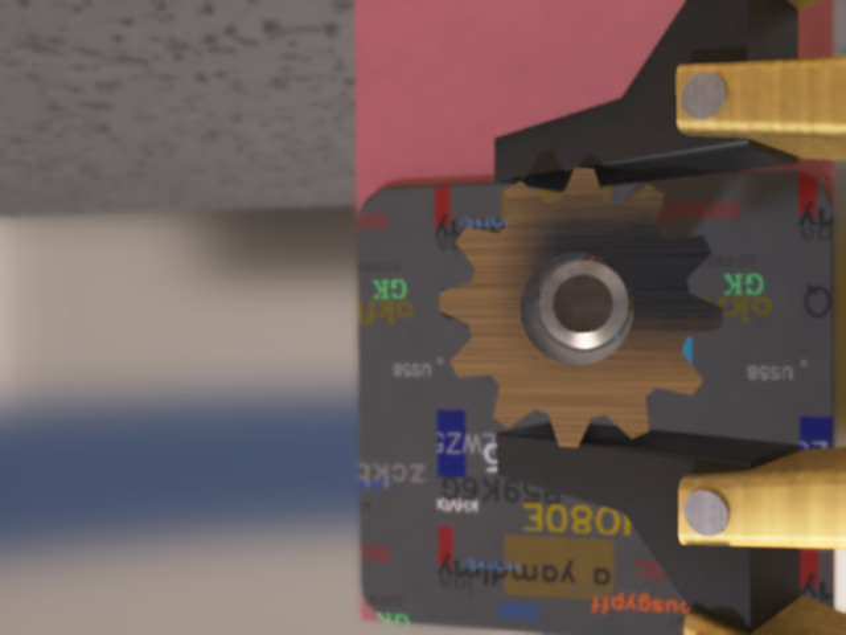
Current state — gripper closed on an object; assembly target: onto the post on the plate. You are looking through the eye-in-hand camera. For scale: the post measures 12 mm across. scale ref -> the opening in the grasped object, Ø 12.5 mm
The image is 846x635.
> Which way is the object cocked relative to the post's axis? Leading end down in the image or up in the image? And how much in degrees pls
Up, 2.1 degrees
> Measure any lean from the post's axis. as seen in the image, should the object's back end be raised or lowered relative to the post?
it should be raised.
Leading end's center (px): [583, 303]
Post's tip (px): [582, 304]
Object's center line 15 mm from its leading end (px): [577, 308]
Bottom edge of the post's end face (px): [582, 333]
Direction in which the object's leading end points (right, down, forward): [0.23, -0.05, 0.97]
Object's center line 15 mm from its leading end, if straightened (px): [577, 303]
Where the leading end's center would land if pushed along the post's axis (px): [584, 304]
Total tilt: 2.1 degrees
